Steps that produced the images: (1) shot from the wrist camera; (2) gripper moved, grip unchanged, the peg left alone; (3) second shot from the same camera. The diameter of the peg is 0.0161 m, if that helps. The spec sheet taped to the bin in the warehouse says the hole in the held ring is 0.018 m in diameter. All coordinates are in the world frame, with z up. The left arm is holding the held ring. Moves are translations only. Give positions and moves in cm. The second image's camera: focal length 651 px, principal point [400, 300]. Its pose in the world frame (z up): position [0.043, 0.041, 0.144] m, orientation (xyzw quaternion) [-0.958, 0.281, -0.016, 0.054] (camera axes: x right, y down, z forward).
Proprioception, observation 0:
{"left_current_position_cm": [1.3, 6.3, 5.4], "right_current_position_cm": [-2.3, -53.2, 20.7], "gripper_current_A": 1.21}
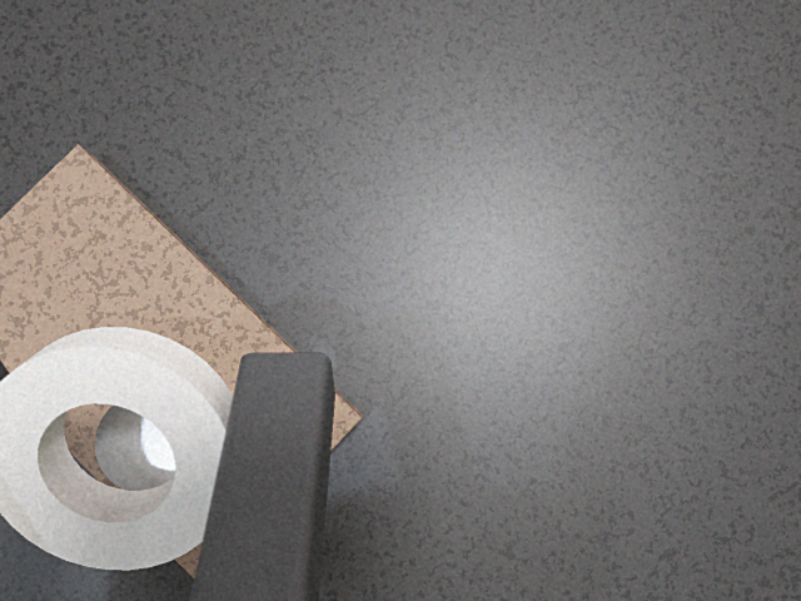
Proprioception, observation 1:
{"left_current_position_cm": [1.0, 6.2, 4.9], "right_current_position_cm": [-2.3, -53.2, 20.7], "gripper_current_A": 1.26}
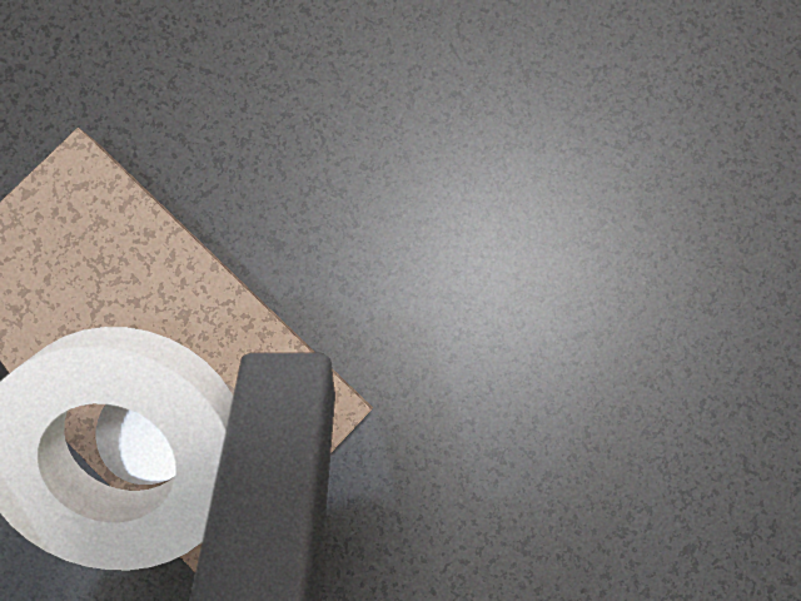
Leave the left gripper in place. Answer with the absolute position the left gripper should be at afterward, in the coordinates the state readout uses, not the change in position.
[1.0, 6.2, 4.9]
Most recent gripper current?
1.26 A
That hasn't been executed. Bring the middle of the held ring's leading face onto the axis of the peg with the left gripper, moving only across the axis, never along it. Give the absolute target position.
[1.0, 6.2, 4.9]
